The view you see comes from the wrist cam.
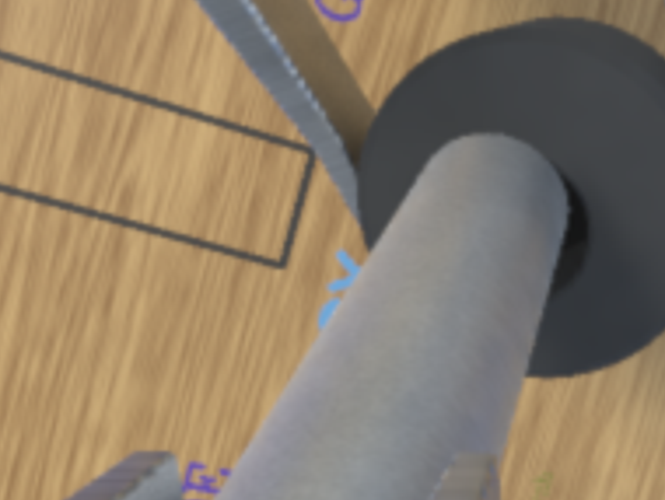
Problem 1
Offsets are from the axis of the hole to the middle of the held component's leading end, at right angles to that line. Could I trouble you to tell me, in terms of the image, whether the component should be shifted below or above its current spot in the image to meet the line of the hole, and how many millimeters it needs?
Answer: Below, 6.7 mm
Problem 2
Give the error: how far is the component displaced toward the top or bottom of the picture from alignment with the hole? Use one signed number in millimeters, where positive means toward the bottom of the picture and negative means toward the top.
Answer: -6.7 mm
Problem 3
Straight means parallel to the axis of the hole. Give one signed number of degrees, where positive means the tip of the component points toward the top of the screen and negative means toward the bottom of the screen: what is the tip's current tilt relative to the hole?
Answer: 10.3
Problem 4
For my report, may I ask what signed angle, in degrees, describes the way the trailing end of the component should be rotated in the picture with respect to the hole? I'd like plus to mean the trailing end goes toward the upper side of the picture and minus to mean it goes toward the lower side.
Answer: +10.3°
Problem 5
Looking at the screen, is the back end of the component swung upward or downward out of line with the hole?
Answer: downward
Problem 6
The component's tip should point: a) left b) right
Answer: b
